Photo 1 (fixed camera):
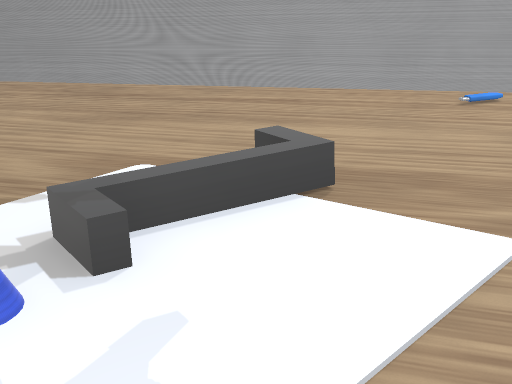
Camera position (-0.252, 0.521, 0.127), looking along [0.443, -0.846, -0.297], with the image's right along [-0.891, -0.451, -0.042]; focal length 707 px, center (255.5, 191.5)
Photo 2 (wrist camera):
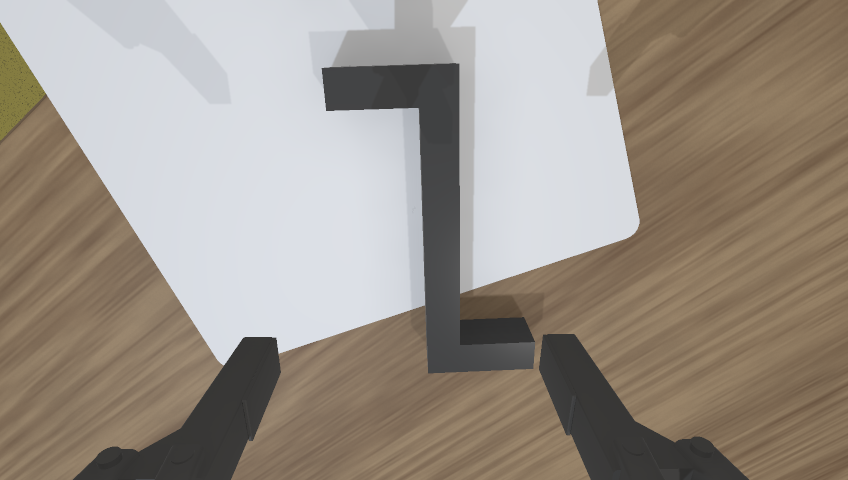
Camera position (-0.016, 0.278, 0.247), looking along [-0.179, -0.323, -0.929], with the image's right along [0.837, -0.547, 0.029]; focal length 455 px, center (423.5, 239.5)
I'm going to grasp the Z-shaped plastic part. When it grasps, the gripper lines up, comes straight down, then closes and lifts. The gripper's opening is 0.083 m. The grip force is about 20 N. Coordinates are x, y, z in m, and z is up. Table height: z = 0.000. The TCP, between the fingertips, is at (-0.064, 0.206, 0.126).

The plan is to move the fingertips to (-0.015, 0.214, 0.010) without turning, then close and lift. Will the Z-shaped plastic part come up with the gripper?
Yes.

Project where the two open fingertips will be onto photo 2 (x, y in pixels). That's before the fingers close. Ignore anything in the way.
(399, 168) and (556, 168)

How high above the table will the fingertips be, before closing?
0.010 m

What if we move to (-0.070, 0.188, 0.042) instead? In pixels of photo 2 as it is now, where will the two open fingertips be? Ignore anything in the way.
(337, 284) and (502, 283)

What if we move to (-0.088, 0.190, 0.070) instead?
(292, 329) and (476, 327)
